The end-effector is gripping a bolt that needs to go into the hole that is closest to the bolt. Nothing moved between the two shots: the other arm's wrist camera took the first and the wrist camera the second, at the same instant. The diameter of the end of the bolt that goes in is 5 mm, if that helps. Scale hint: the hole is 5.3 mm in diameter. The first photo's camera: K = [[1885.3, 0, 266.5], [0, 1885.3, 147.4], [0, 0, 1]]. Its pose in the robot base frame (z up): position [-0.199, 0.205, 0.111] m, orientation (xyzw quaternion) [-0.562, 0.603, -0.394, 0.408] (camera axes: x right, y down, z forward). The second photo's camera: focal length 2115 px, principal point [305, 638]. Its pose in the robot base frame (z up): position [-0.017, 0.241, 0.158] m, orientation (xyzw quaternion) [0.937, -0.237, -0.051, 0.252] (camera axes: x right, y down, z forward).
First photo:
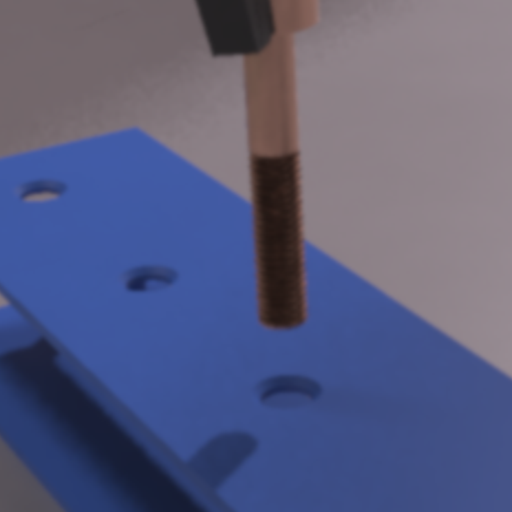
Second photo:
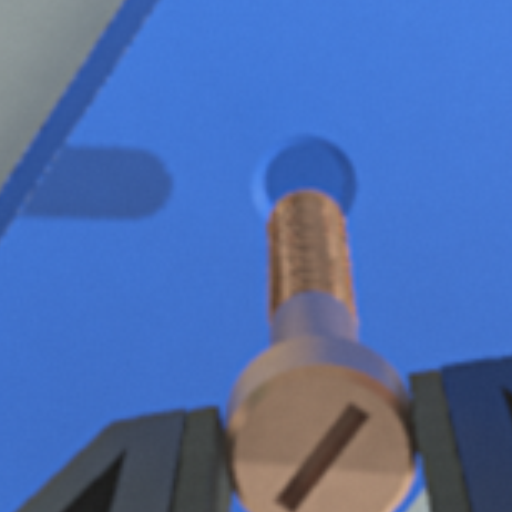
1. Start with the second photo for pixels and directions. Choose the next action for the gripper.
It's lined up and straight, so guide it straight in.
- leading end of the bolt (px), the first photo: [282, 319]
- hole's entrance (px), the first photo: [286, 391]
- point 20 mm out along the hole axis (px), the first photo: [276, 203]
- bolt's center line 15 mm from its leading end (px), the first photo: [275, 175]
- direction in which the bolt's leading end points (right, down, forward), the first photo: [0.05, 0.93, 0.36]
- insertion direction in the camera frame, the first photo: [0.05, 0.93, 0.36]
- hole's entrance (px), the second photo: [304, 186]
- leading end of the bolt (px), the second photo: [306, 226]
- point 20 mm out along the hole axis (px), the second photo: [312, 294]
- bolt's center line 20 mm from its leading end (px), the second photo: [314, 346]
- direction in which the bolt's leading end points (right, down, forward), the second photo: [-0.02, -0.50, 0.87]
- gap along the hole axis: 8 mm
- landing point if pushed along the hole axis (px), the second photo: [303, 187]
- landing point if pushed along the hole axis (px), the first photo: [286, 391]
